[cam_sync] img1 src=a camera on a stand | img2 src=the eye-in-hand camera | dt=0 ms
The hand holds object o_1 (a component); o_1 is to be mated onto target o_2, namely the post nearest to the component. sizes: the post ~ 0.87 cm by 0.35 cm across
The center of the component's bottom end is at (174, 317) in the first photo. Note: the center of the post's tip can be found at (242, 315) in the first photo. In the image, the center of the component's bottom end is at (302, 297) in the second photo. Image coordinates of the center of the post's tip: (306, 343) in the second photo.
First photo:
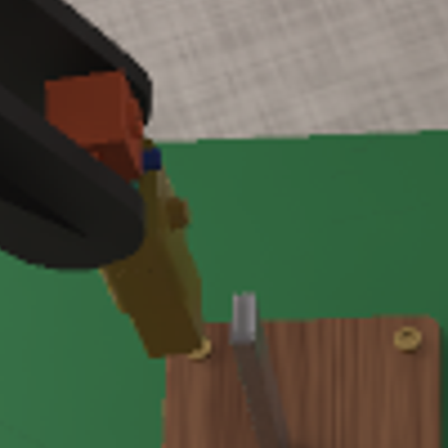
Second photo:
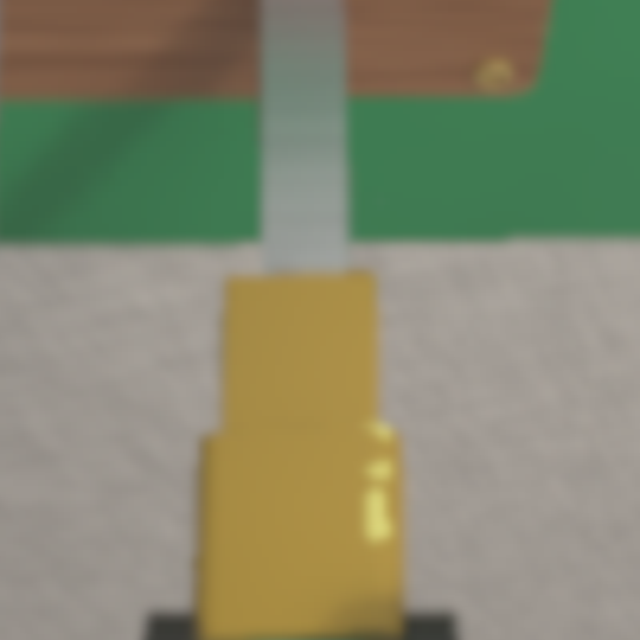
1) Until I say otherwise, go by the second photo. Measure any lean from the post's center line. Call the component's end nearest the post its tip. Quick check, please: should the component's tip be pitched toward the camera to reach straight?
Yes
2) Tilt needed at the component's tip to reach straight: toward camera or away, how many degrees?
Toward, 4°
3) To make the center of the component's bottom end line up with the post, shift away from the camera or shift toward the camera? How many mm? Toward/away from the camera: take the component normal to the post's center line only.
Away, 10 mm
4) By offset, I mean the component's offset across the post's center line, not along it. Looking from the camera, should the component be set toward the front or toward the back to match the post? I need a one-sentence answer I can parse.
It should be set toward the back.
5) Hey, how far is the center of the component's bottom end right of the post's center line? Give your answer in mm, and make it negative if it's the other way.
0
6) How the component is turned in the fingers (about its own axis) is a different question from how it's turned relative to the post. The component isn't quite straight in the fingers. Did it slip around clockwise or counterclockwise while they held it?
It slipped around counterclockwise, 5 degrees.
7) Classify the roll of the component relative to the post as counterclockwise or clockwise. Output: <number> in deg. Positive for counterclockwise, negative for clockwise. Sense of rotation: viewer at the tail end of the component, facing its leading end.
5
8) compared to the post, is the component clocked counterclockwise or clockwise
counterclockwise
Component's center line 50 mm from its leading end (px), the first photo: (96, 137)
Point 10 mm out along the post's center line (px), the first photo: (233, 280)
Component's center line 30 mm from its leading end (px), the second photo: (301, 592)
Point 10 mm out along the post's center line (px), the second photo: (307, 436)
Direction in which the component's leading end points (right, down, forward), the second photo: [0.00, -0.93, 0.37]
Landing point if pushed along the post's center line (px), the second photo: (302, 292)
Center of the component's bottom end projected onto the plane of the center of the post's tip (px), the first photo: (175, 319)
